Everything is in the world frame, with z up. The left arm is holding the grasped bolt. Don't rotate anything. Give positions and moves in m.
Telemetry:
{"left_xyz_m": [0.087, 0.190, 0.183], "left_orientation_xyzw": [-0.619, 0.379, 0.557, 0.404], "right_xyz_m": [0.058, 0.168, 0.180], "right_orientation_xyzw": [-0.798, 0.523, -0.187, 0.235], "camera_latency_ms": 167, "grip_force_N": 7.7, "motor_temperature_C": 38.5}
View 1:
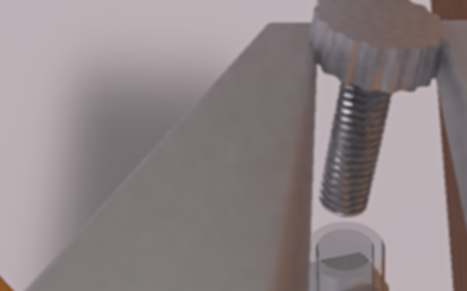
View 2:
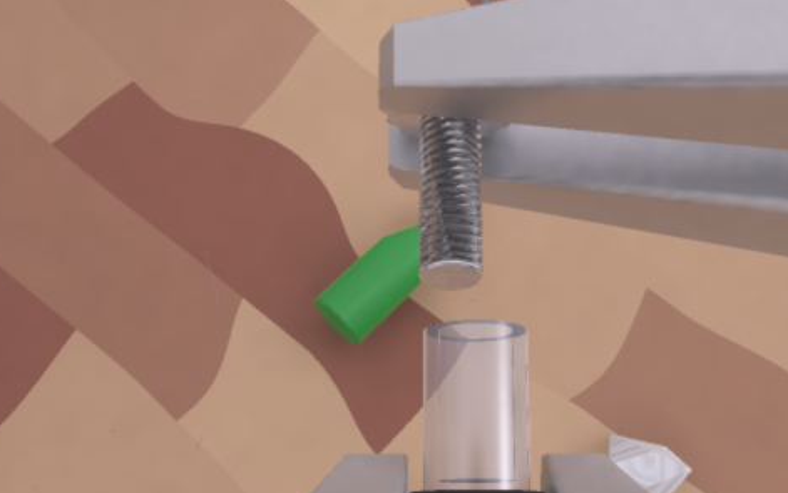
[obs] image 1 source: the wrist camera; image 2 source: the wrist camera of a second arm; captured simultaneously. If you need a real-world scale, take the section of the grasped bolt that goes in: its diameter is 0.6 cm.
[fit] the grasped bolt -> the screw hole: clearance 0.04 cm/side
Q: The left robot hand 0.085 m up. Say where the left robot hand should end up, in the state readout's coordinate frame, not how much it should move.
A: [0.087, 0.190, 0.268]
